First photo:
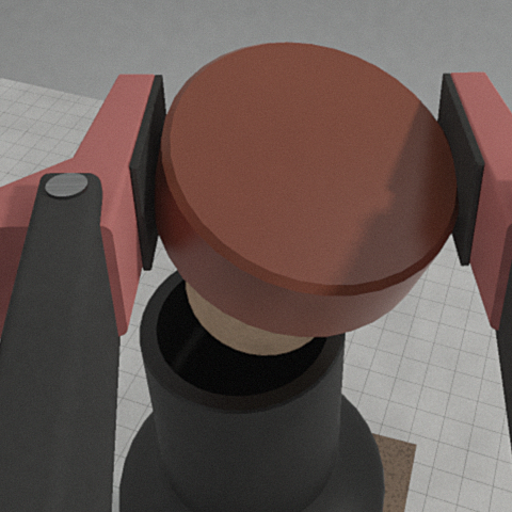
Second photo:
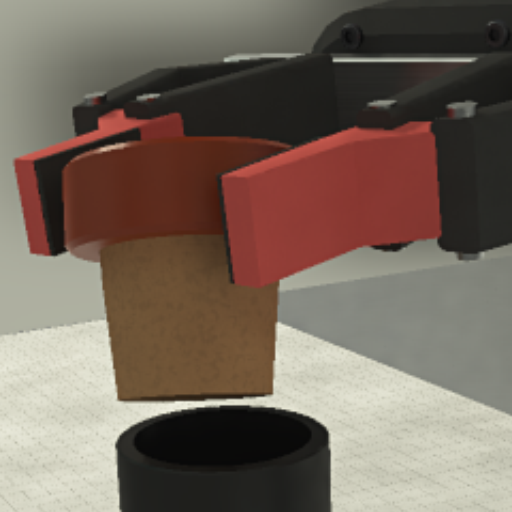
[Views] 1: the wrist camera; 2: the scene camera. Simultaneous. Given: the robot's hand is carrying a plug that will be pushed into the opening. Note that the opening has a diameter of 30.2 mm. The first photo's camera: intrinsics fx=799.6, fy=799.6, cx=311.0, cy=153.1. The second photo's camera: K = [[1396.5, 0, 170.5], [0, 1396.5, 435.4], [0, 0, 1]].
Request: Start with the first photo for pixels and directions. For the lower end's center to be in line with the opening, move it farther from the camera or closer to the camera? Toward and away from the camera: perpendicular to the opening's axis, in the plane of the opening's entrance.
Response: Closer

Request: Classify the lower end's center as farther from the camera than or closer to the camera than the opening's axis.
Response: Farther

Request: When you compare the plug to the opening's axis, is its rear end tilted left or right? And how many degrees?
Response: Right, 12°

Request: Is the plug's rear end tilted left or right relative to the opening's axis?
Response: Right

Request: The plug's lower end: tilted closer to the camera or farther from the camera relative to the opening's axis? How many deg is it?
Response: Farther, 15°

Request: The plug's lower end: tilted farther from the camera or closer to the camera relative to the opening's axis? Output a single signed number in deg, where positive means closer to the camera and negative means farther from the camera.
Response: -15

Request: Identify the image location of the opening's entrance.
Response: (243, 321)

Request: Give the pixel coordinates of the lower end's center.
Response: (261, 283)

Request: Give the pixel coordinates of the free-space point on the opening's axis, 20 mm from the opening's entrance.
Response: (238, 241)

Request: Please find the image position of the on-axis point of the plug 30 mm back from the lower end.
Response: (302, 189)

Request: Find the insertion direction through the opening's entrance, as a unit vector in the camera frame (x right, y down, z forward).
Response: [-0.01, 0.77, 0.64]

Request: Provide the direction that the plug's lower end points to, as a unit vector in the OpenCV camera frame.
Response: [-0.24, 0.58, 0.78]

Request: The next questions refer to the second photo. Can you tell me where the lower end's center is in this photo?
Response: (195, 397)

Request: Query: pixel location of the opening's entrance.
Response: (222, 436)

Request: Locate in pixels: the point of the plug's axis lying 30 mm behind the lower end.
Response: (188, 219)

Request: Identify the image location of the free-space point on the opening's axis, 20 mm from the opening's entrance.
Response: (216, 320)

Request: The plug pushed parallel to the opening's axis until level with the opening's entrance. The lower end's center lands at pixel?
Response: (197, 436)

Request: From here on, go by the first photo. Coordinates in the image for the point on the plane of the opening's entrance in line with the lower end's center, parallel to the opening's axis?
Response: (262, 309)
